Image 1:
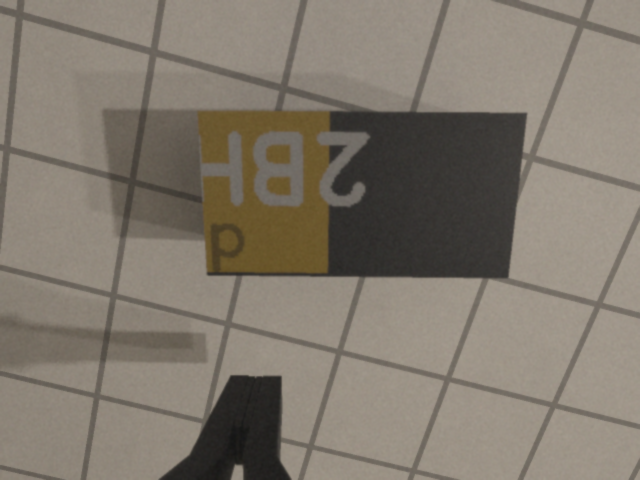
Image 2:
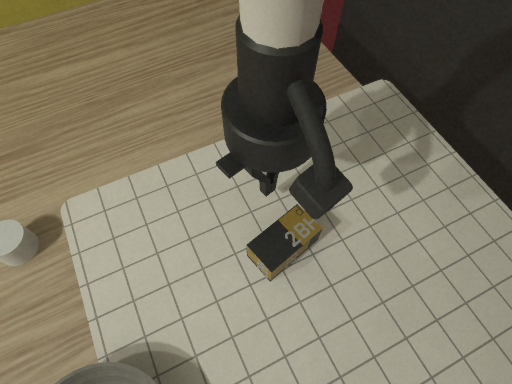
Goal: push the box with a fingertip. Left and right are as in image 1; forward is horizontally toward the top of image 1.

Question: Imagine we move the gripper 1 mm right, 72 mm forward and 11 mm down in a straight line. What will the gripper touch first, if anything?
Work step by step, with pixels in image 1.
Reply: Path of the gripper's tip: (256, 392) to (255, 115)
Height above the table: 24 mm to 13 mm
After 31 mm, a finger hits the box at (254, 259).
Answer: The box
